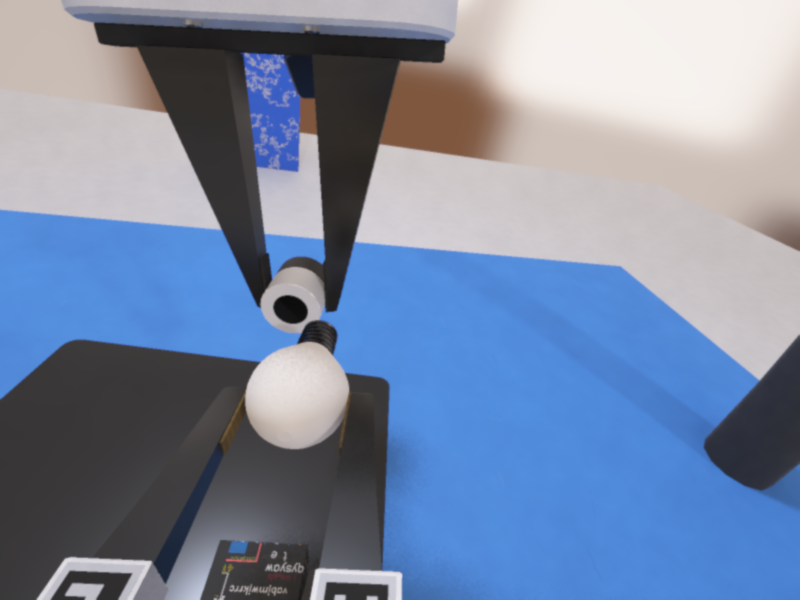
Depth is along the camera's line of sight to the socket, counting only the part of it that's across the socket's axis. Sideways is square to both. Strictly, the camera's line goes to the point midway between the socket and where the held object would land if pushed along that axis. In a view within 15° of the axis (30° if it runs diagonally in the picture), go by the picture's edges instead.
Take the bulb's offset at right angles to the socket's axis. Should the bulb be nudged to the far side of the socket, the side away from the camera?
Yes
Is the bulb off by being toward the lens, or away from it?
Toward the lens, 7 mm.
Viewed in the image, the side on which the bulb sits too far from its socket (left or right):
Right
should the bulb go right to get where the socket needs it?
no
